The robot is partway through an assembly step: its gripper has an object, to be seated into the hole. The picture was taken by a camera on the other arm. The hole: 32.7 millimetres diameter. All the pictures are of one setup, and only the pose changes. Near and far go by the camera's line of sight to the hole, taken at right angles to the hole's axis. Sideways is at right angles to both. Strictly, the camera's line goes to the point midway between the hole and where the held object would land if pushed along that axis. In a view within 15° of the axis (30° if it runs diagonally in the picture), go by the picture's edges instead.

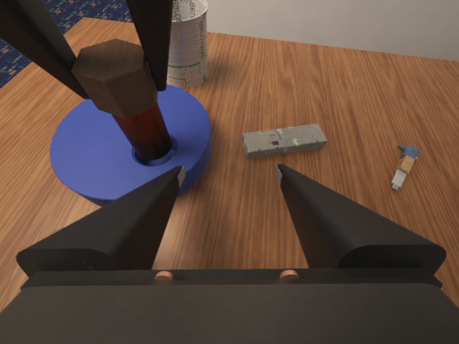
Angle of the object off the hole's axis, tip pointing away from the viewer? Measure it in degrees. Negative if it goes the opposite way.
0

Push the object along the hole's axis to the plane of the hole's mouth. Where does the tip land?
(154, 147)

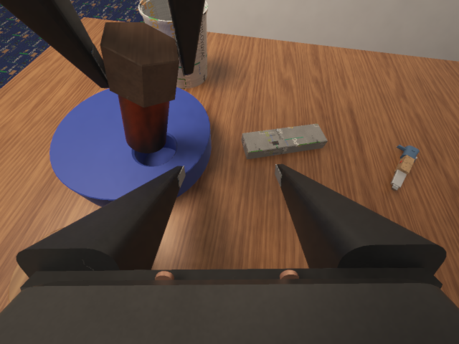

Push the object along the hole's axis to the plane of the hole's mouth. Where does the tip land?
(151, 148)

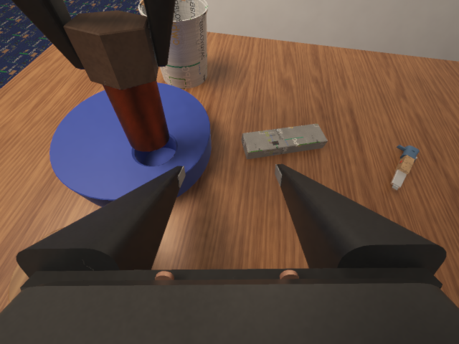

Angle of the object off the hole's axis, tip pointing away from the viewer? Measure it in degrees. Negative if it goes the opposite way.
-7

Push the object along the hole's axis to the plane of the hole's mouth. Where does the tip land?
(156, 151)

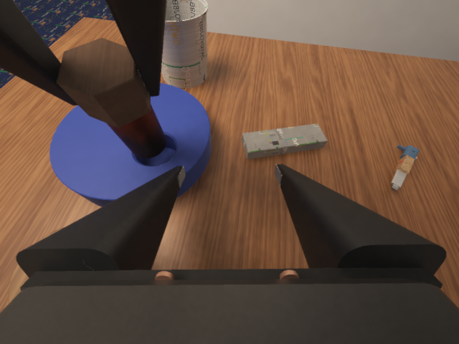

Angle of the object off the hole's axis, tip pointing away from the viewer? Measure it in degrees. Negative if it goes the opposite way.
9

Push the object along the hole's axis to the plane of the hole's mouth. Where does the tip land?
(150, 146)

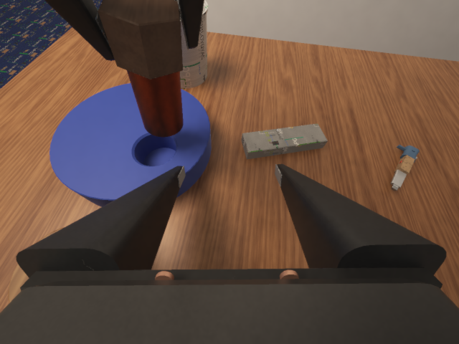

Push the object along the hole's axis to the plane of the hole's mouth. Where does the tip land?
(170, 140)

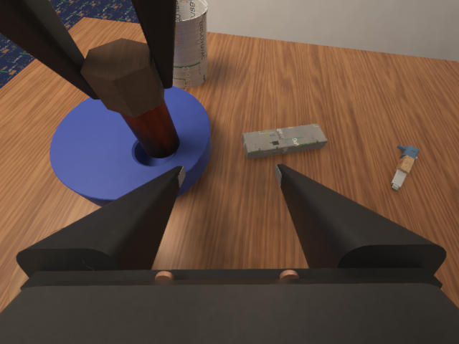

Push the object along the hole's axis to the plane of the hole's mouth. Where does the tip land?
(163, 145)

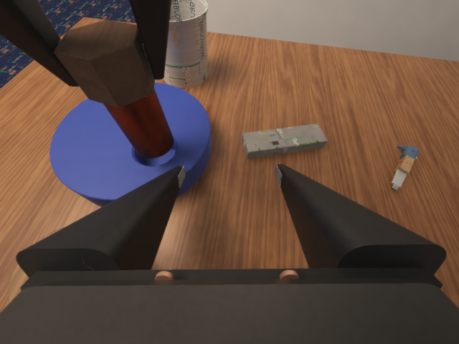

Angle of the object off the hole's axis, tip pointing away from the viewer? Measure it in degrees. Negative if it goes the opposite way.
-3

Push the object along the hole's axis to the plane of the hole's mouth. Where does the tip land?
(159, 153)

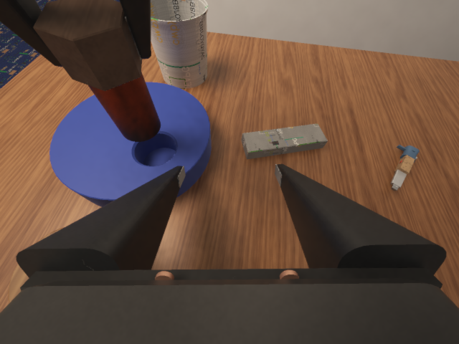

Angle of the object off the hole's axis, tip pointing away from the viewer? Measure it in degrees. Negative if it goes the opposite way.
3

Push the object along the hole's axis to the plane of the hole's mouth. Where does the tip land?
(149, 143)
